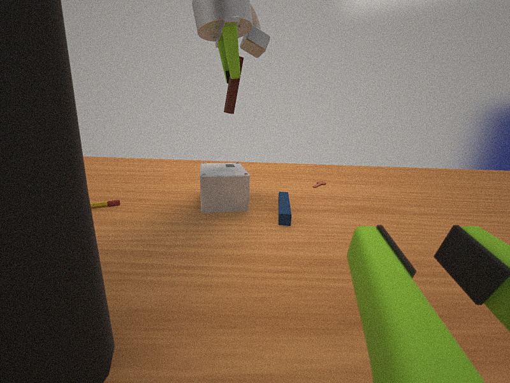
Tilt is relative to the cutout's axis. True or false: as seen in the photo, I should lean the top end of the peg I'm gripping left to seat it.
True
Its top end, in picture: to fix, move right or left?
left
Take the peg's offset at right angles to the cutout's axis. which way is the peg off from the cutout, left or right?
left
